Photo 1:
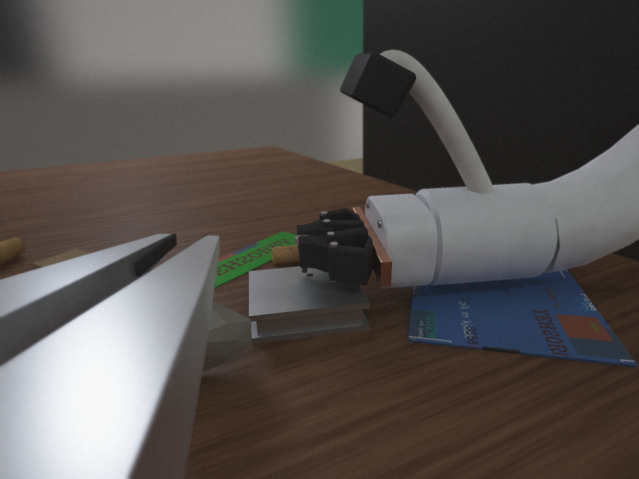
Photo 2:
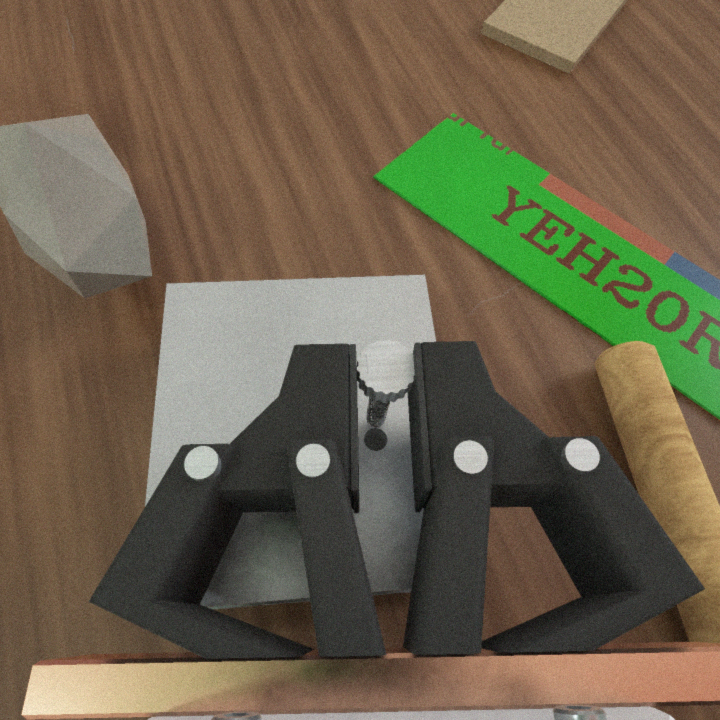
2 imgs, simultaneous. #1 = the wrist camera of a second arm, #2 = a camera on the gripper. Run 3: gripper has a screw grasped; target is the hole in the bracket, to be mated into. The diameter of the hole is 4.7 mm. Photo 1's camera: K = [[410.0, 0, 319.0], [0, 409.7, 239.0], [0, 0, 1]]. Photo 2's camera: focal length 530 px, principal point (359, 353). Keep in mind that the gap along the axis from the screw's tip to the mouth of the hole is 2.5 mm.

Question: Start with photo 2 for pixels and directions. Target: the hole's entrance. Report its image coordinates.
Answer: (375, 439)
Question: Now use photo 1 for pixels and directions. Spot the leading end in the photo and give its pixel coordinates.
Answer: (304, 272)
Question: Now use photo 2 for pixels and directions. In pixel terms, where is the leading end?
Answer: (375, 418)
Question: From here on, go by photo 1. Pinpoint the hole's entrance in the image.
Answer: (309, 275)
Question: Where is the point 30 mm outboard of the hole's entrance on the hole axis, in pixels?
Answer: (307, 231)
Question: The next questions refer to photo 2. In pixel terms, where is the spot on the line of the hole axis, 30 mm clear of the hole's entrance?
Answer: (392, 378)
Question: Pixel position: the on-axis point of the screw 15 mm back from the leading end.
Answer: (382, 388)
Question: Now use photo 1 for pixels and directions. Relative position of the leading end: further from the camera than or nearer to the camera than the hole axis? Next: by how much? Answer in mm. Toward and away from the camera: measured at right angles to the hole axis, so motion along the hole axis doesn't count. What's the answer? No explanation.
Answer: 0.3 mm nearer
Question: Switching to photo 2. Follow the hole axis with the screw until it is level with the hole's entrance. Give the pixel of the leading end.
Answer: (374, 422)
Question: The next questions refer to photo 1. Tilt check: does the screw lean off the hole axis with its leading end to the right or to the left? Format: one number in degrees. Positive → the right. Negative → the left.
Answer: 0.0
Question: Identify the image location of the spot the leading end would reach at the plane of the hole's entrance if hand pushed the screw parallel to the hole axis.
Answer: (304, 275)
